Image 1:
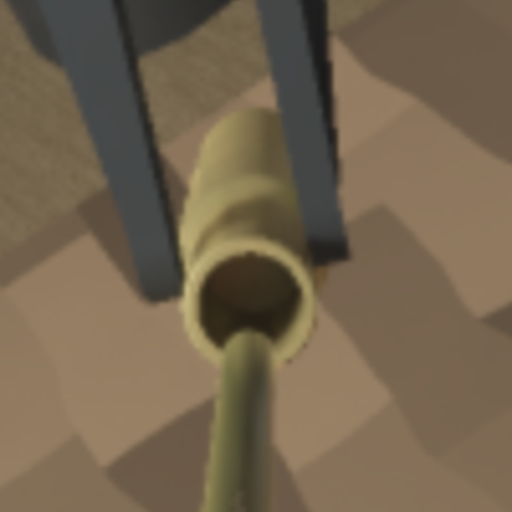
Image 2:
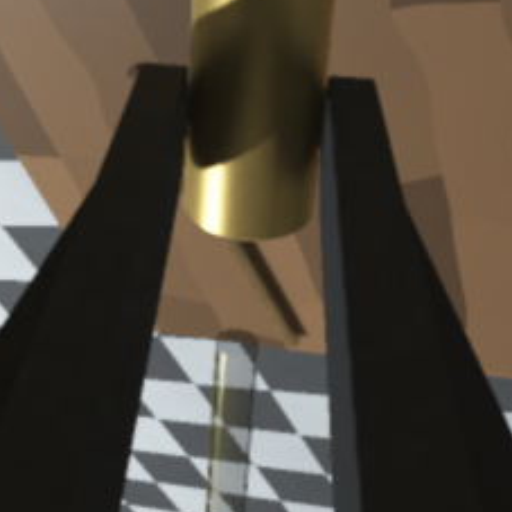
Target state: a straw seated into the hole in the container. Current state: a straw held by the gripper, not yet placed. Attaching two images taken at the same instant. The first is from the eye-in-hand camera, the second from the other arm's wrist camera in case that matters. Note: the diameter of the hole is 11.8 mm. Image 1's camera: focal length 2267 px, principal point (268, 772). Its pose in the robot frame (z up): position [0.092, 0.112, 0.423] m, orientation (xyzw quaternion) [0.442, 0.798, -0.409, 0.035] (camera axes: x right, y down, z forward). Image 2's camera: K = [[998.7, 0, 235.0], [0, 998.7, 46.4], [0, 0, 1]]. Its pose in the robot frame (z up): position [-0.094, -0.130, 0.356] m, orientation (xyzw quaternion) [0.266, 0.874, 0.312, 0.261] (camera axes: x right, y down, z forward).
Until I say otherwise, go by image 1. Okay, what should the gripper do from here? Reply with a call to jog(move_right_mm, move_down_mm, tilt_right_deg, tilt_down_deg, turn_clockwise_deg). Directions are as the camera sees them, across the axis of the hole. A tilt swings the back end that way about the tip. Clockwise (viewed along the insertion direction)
jog(0.0, -1.4, 0, 0, 0)
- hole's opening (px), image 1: (250, 307)
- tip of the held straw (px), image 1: (248, 357)
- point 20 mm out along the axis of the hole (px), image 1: (248, 342)
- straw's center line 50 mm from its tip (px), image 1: (240, 481)
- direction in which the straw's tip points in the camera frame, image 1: [0.01, -0.37, 0.93]
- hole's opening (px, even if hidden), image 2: (248, 206)
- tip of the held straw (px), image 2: (237, 342)
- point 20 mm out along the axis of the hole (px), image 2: (239, 347)
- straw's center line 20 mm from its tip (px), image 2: (228, 465)
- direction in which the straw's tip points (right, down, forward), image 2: [0.06, -0.92, -0.38]
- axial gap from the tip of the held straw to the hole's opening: 20 mm
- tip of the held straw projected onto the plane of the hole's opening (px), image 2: (246, 200)
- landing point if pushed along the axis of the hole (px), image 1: (250, 320)
